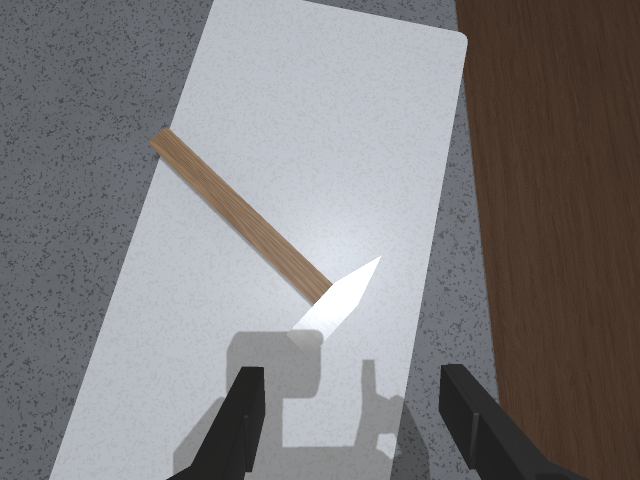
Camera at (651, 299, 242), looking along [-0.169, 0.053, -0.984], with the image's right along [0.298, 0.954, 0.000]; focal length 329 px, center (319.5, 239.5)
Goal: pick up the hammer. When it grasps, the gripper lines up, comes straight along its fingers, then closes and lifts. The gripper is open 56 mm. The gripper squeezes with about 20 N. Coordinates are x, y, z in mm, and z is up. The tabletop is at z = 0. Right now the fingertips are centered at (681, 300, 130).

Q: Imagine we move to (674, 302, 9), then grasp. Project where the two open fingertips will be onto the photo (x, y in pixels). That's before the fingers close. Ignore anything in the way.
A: (293, 331) and (374, 330)

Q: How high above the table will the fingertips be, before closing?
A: 9 mm

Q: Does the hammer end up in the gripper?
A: No.
